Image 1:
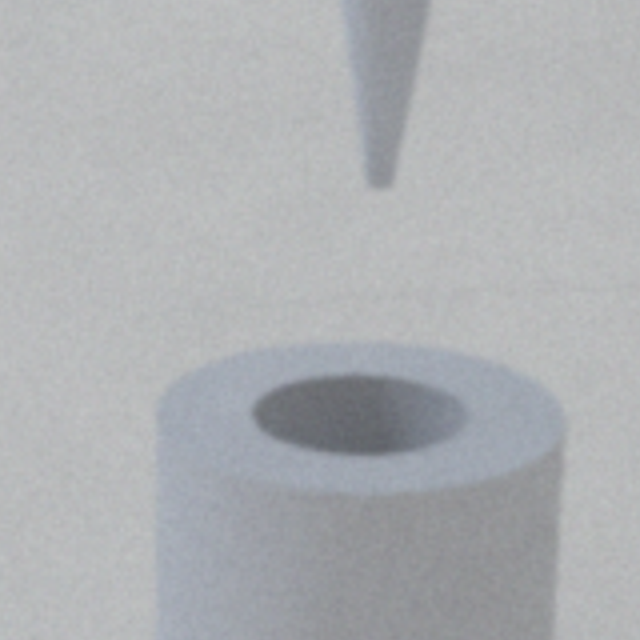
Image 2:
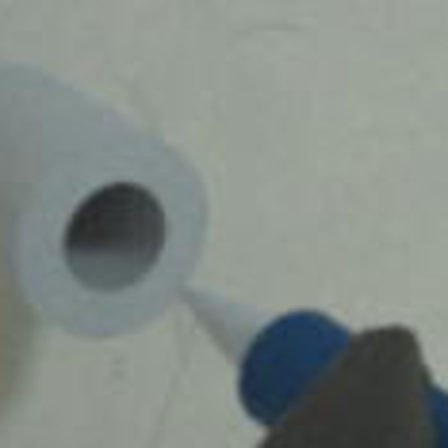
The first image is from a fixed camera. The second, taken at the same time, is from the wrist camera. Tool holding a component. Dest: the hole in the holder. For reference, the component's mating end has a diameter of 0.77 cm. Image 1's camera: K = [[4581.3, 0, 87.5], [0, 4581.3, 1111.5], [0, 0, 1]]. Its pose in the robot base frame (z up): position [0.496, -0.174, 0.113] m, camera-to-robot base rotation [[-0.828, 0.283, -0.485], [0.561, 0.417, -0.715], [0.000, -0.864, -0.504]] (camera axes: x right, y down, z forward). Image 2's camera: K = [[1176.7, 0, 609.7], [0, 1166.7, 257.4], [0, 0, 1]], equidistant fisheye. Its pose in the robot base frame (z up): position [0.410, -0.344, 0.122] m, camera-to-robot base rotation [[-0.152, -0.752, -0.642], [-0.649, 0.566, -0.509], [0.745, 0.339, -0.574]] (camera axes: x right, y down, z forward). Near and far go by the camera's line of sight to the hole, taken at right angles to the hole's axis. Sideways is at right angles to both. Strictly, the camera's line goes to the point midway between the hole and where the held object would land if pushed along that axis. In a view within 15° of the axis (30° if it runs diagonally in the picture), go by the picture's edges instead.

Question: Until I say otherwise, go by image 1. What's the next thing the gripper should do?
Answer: It's lined up and straight, so push it straight in.
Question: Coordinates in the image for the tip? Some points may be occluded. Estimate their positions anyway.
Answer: [379, 186]
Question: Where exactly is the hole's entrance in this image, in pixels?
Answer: [360, 414]
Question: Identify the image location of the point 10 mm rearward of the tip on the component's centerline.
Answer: [385, 10]
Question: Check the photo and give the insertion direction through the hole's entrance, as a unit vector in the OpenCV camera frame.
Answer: [0.00, 0.86, 0.50]
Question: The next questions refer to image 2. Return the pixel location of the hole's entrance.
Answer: [115, 238]
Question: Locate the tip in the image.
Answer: [181, 288]
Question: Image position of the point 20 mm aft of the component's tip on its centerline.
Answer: [295, 371]
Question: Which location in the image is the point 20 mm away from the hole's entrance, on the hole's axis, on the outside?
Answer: [209, 307]
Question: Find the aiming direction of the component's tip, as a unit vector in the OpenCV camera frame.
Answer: [-0.74, -0.34, 0.58]
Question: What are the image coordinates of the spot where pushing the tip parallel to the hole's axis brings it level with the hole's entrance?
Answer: [121, 244]
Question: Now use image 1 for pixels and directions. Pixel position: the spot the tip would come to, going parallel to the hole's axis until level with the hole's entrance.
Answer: [372, 409]
